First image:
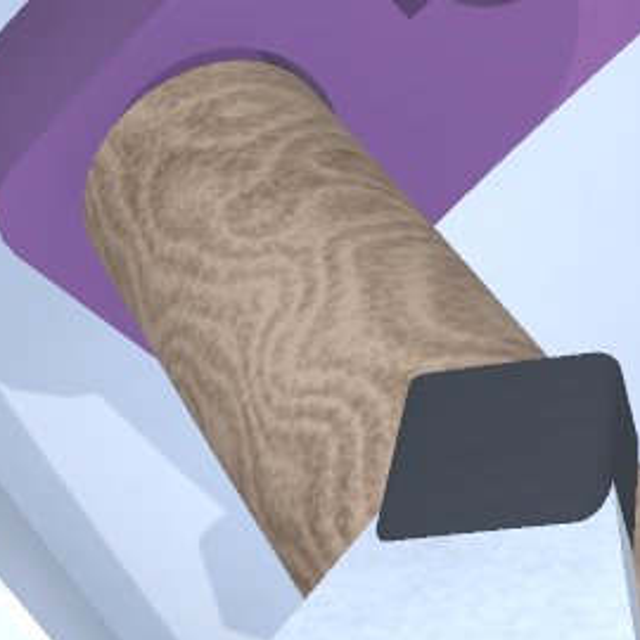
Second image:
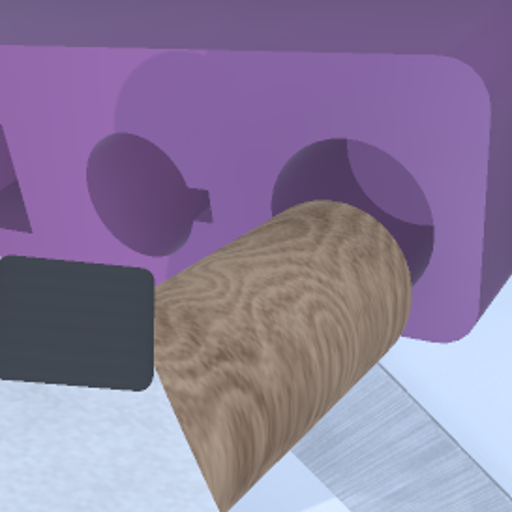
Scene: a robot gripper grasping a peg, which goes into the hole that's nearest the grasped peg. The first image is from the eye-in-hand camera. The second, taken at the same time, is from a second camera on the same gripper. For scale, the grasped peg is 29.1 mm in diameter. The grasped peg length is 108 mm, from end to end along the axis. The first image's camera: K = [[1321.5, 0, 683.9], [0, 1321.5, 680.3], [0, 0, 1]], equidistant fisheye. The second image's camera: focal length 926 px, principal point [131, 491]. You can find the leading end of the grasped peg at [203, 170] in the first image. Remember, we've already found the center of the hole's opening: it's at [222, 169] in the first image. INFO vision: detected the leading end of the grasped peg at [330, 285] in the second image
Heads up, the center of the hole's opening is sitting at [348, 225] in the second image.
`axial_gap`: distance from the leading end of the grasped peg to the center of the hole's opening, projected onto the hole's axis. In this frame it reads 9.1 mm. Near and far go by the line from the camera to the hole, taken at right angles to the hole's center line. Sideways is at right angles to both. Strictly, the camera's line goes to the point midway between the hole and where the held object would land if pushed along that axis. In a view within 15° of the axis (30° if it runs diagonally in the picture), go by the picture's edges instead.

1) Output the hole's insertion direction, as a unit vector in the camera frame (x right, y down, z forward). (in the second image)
[0.58, -0.62, 0.53]
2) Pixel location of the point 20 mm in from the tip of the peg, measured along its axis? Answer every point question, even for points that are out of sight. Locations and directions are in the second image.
[278, 326]
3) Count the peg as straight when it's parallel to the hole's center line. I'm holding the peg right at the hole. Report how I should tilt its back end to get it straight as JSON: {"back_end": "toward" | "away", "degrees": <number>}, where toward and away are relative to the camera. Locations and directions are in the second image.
{"back_end": "away", "degrees": 12}
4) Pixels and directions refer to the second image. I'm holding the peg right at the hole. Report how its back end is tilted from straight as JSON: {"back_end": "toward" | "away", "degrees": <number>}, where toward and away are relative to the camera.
{"back_end": "toward", "degrees": 12}
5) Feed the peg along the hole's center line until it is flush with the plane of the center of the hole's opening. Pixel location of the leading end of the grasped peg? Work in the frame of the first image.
[182, 144]
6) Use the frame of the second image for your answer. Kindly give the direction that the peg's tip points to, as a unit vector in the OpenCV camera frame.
[0.55, -0.46, 0.69]
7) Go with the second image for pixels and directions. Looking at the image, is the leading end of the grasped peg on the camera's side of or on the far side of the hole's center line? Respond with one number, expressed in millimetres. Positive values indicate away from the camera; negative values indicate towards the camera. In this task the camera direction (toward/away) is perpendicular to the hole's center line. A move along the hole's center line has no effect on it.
4
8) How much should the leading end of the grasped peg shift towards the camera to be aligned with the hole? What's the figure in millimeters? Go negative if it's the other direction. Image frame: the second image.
4
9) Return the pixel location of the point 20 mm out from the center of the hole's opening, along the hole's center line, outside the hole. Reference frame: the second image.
[291, 285]
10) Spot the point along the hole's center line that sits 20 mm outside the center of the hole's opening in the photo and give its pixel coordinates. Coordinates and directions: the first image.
[276, 232]
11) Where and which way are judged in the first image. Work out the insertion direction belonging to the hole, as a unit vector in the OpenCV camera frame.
[-0.55, -0.63, 0.55]
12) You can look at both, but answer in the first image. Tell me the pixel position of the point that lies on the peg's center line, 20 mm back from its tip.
[276, 270]
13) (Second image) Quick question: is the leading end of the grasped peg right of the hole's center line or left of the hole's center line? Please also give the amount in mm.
5 mm right
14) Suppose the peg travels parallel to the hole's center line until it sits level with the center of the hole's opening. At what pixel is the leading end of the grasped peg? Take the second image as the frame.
[355, 258]
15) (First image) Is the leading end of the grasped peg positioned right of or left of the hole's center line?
Left
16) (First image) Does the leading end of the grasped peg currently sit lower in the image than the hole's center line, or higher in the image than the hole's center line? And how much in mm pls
5 mm higher
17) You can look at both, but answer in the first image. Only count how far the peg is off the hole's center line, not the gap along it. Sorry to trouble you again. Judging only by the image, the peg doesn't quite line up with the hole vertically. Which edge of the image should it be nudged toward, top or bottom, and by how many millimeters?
Bottom, 5 mm
